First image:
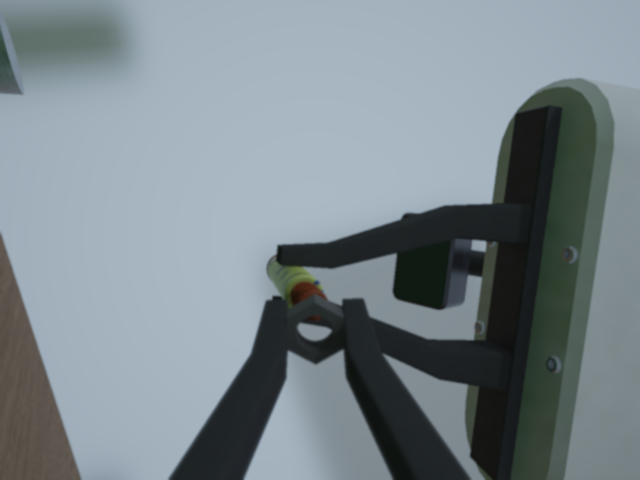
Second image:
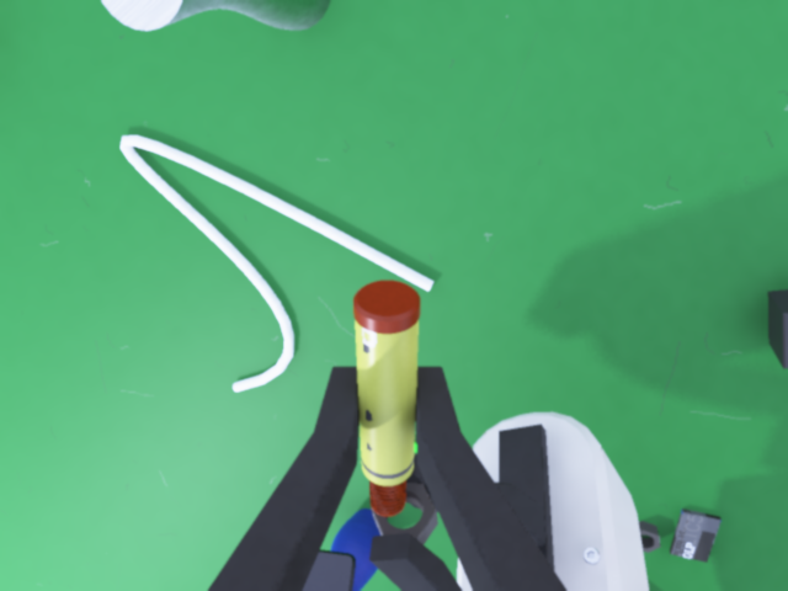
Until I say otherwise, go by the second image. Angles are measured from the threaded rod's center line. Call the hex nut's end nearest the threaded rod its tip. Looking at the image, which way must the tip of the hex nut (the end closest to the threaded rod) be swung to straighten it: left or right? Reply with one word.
right
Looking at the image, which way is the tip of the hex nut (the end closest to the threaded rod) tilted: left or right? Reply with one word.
left
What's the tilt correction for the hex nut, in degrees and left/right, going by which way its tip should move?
6° right
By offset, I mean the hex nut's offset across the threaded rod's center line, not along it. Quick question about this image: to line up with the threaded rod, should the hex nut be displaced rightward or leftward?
It should be displaced leftward.
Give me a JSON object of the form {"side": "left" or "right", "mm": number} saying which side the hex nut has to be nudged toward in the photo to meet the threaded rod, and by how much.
{"side": "left", "mm": 3}
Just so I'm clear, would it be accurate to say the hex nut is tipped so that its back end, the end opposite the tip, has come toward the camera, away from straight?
No
